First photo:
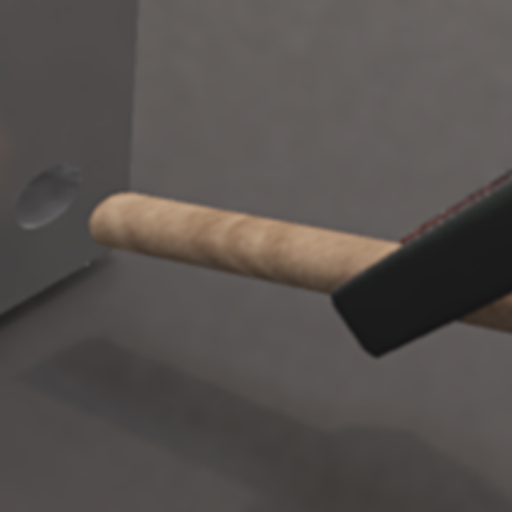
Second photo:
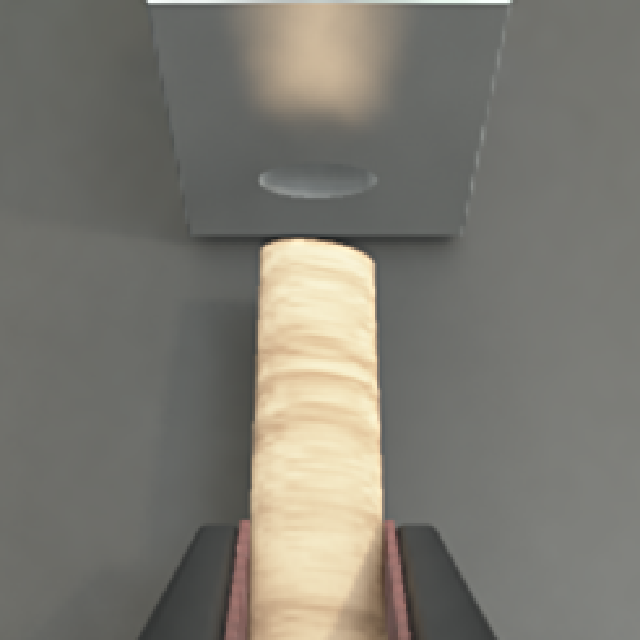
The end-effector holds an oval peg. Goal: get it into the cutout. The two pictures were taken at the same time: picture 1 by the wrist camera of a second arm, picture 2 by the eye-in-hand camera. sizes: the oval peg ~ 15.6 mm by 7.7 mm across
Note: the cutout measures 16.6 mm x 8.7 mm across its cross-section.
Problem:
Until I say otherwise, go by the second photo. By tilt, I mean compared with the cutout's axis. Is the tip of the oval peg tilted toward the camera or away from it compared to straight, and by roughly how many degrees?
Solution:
Away from the camera, 6°
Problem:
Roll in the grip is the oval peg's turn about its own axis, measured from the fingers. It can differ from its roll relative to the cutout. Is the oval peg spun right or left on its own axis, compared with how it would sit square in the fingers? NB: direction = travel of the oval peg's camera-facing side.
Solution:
Right
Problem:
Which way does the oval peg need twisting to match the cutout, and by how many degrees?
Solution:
Counterclockwise, 14°
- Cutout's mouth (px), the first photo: [48, 195]
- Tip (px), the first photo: [119, 220]
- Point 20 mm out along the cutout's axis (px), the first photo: [166, 232]
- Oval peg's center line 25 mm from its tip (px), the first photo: [278, 252]
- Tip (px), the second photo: [317, 256]
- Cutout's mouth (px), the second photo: [317, 180]
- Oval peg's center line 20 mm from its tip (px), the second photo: [317, 386]
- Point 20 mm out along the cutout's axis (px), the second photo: [317, 306]
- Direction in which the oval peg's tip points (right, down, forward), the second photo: [0.00, -0.78, 0.62]
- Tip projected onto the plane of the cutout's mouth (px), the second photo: [317, 181]
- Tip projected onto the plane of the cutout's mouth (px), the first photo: [48, 197]
